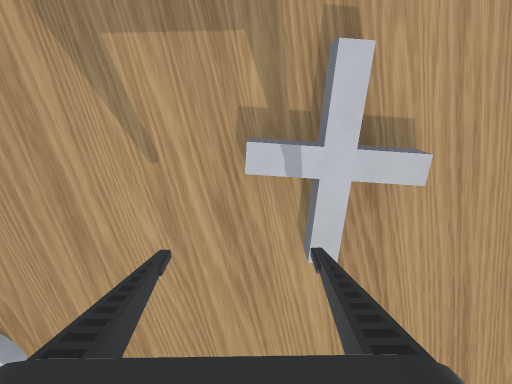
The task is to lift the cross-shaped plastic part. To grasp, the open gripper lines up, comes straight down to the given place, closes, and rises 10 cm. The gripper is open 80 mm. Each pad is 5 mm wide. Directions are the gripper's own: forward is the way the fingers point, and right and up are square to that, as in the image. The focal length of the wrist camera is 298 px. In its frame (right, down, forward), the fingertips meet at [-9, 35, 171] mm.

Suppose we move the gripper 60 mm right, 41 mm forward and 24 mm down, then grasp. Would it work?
Yes

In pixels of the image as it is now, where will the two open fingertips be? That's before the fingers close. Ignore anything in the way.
[271, 252] and [381, 250]

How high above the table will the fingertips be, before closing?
5 mm

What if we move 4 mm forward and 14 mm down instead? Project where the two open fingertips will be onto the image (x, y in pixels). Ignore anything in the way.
[175, 270] and [308, 268]

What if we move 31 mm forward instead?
[183, 230] and [302, 228]

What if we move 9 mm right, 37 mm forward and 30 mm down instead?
[201, 264] and [311, 263]

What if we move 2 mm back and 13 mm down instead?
[172, 274] and [310, 272]

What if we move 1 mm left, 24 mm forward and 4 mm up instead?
[179, 229] and [302, 227]

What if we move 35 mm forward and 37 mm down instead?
[189, 274] and [299, 272]

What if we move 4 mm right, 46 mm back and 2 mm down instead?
[152, 312] and [338, 309]
